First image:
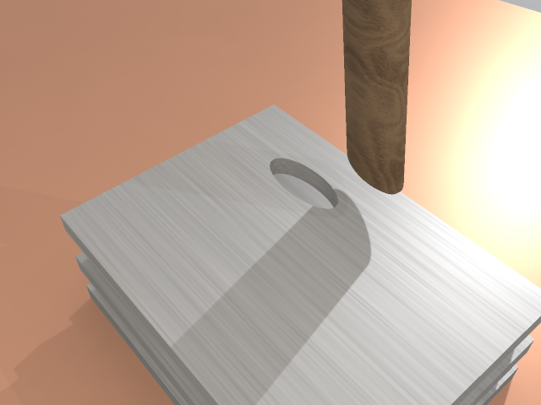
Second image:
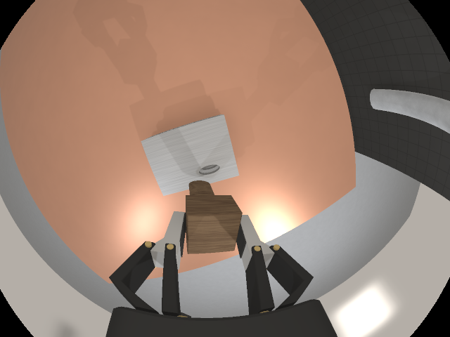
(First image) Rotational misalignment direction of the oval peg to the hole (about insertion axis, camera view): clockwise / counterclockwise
clockwise
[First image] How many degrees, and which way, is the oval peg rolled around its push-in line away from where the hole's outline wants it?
21.4° clockwise.
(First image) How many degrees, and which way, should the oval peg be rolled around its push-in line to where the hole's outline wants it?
21.4° counterclockwise.
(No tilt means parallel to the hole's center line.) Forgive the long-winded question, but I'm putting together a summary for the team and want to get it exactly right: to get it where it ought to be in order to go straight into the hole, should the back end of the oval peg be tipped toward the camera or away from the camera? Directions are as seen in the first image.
Toward
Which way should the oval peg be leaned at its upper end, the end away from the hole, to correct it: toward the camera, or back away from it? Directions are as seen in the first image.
Toward the camera
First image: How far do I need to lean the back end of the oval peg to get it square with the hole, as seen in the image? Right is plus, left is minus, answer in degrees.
6.4°
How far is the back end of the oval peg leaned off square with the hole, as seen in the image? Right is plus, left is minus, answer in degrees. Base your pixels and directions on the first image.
-6.4°
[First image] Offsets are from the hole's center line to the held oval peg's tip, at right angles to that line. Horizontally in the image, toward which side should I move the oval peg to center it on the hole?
The left.
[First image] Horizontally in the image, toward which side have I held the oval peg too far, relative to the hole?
The right.
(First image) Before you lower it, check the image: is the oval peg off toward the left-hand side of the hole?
No
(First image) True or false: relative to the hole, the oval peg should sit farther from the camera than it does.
True
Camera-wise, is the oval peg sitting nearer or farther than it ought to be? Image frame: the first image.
nearer
